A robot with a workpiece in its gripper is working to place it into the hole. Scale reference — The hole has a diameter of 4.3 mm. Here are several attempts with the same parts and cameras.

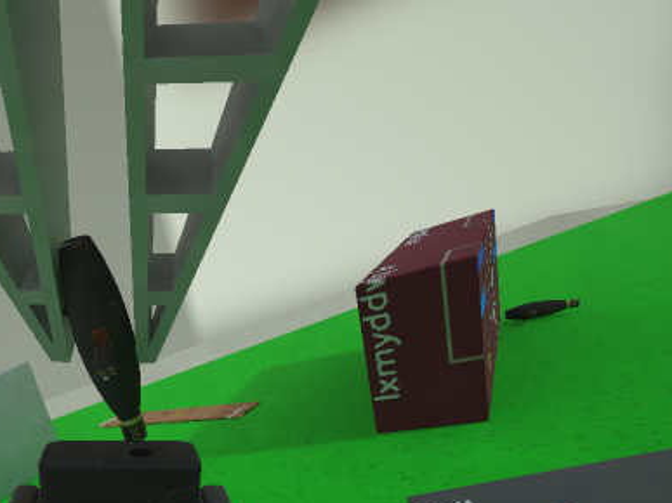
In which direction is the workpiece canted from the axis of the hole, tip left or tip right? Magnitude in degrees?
Right, 15 degrees
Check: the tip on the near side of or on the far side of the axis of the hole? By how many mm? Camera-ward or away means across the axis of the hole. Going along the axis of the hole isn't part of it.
Near side, 2 mm
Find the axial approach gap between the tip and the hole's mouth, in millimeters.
3 mm

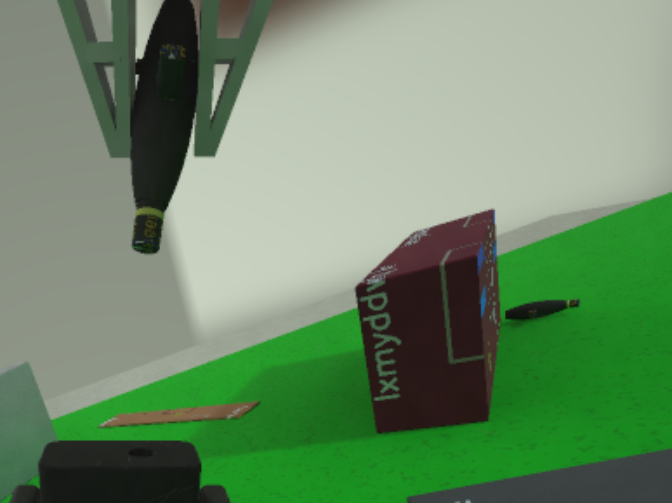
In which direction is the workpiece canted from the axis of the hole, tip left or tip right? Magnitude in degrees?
Left, 7 degrees
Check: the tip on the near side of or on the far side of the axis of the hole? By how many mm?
Near side, 6 mm
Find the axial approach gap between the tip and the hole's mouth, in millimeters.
30 mm

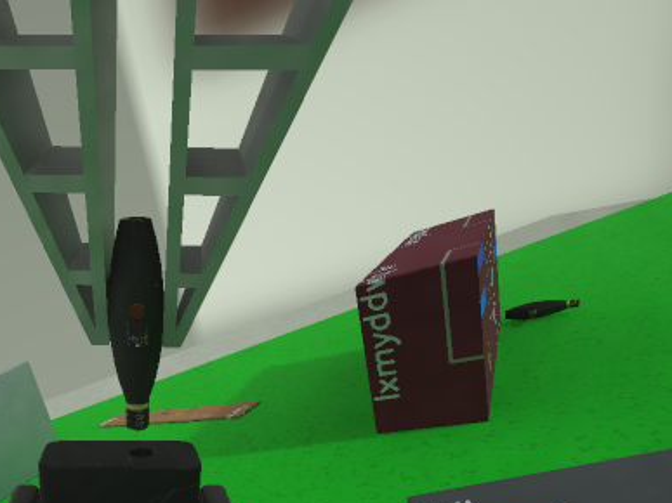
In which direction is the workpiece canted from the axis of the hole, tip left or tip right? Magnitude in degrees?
Right, 1 degree
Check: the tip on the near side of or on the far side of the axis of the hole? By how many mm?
Far side, 1 mm
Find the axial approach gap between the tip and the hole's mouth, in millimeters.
4 mm

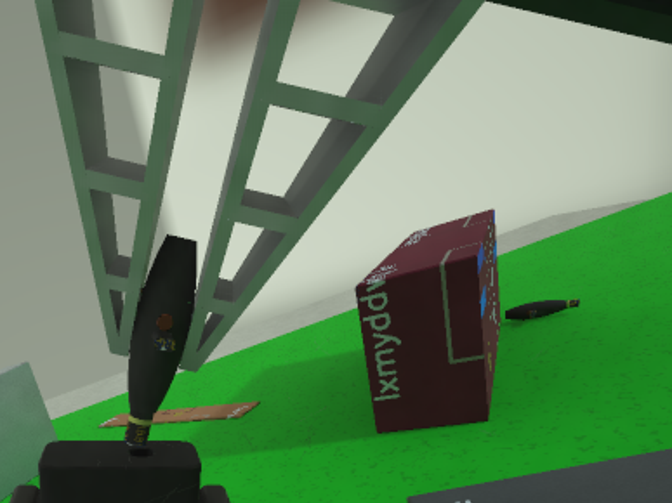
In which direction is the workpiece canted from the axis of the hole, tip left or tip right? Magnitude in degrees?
Left, 12 degrees
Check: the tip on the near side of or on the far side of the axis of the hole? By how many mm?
Near side, 1 mm
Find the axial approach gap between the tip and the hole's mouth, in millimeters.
2 mm
